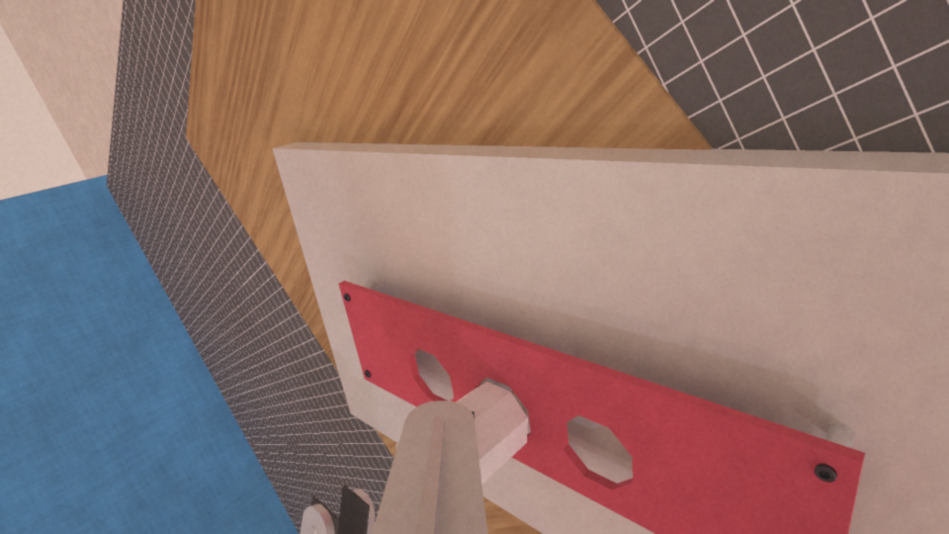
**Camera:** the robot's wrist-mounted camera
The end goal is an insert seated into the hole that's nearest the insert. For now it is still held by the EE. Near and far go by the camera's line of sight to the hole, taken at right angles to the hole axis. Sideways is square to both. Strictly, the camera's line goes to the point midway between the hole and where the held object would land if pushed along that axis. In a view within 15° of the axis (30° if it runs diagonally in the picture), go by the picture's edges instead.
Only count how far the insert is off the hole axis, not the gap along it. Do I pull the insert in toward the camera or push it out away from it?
Push it out away from the camera, 1.8 mm.

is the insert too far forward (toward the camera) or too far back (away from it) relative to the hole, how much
too far forward, 1.8 mm

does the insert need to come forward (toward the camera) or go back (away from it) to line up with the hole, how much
back, 1.8 mm

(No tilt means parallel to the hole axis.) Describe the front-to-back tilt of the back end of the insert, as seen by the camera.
Leaning toward the camera

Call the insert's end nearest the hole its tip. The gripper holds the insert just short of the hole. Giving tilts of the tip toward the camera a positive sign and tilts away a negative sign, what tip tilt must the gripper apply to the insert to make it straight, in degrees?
+9°

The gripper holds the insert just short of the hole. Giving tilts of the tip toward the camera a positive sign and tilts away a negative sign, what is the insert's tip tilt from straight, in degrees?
-9°
